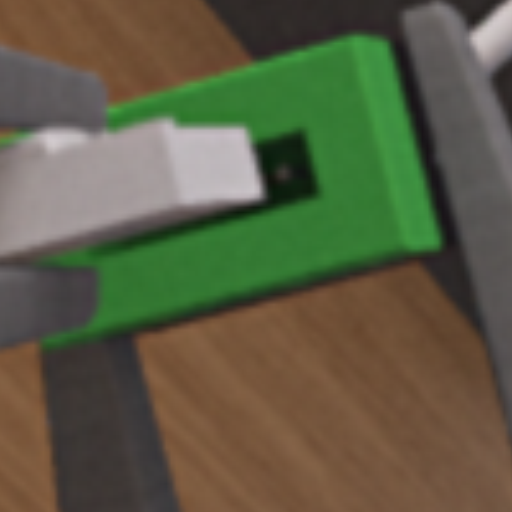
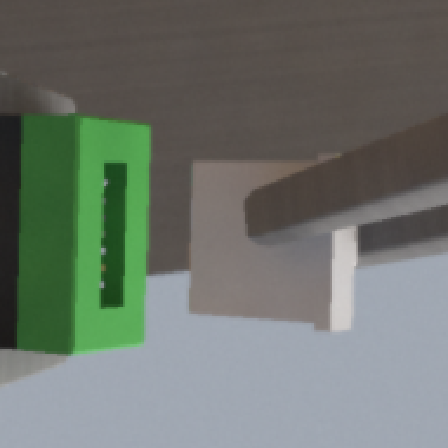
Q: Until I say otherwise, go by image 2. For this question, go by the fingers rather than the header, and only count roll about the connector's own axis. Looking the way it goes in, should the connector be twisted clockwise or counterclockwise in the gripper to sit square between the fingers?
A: It should be twisted clockwise in the gripper.
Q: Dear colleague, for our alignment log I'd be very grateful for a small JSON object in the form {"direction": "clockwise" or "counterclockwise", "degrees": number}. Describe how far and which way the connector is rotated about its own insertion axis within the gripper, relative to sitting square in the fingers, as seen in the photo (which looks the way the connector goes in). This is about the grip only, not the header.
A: {"direction": "counterclockwise", "degrees": 17.6}
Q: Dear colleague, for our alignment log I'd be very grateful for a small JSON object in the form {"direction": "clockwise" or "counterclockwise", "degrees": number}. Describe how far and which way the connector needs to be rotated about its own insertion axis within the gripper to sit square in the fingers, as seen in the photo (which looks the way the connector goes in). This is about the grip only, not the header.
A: {"direction": "clockwise", "degrees": 17.6}
